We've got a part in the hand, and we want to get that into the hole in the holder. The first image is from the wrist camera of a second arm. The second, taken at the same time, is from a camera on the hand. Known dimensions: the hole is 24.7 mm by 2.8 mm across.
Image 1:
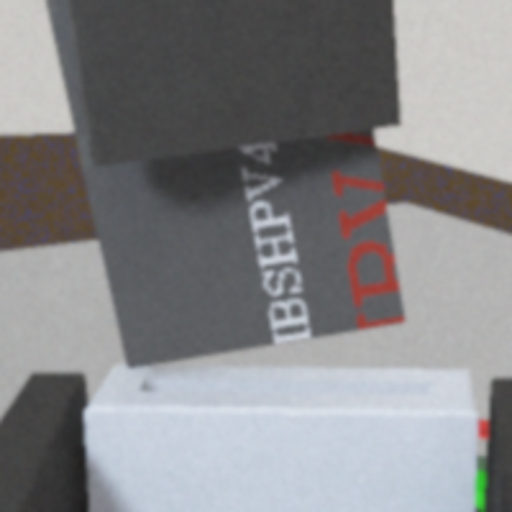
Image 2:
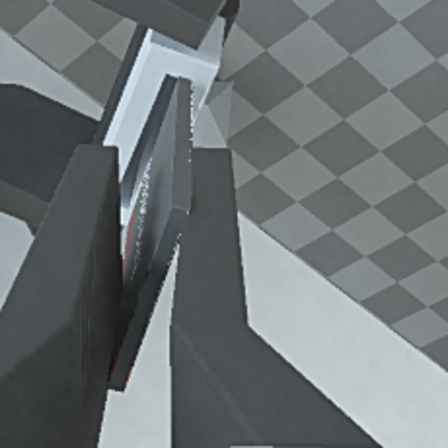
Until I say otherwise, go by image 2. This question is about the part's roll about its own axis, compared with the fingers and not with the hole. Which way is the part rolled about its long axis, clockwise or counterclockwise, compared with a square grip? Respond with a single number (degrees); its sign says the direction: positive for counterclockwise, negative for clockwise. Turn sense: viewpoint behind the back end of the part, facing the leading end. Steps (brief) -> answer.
Across its leading end, its midline runs from (152, 151) to (167, 155)
Square in the fingers, that would run from (152, 153) to (167, 153)
So it's rolled about 17° clockwise
So: -17
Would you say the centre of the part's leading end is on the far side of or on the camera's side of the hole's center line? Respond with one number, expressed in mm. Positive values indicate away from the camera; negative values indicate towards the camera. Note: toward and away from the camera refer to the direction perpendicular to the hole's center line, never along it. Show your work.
Image 2: leading end at (159, 153), hole at (146, 144)
Image 1: leading end at (267, 342), hole at (287, 386)
Let g be the gap along the axis, d the offset away from image 2's camera, and s the offset to the right in image 2
s ≈ 2.1 mm
In image 2 it looks 0.8 mm out along the axis: 0.61 g + 0.79 d - 0.01 s = 0.8
In image 1 it looks 3.8 mm out along the axis: 0.93 g + 0.02 d + 0.37 s = 3.8
Solving: g = 3.3 mm, d = -1.5 mm
So: -1.5
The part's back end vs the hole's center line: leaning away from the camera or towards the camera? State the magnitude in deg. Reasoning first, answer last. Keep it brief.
Leading end at (159, 153)
30 mm back along its center line: (147, 291)
If it were straight, that would be at (125, 324)
The difference has a component of 33.4 px towards the camera
At about 6.69 px/mm, that's 33.4 / 6.69 = 5.0 mm
Its back end leans asin(5.0 / 30) = 10° that way, so its leading end points away from the camera
So: Towards, 10 deg
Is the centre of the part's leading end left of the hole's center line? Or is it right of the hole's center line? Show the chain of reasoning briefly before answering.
Leading end at (159, 153), hole at (146, 144)
Gap along the axis ≈ 3.3 mm
Pushed straight in, it lands at (162, 139)
Its miss has a component of 14.7 px right
Scale that way ≈ 7.11 px/mm
Offset = 14.7 / 7.11 = 2.1 mm
So: Right
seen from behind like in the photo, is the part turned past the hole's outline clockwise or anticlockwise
anticlockwise
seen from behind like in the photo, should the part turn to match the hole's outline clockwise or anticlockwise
clockwise
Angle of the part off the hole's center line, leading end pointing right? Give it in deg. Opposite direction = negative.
-3
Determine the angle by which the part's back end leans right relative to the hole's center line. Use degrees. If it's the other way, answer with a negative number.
3
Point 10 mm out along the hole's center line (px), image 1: (286, 273)
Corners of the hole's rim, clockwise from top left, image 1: (145, 378), (431, 382), (432, 394), (138, 391)
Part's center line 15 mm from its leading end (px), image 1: (235, 172)
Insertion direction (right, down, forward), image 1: [-0.02, 0.97, 0.24]
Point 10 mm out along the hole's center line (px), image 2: (136, 190)
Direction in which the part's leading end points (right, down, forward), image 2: [-0.06, -0.34, 0.94]
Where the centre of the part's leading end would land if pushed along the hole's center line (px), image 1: (268, 378)
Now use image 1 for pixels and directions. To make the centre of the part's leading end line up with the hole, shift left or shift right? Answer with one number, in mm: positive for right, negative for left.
1.6
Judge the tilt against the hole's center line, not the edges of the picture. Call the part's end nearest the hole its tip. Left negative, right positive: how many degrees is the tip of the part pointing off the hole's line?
10°
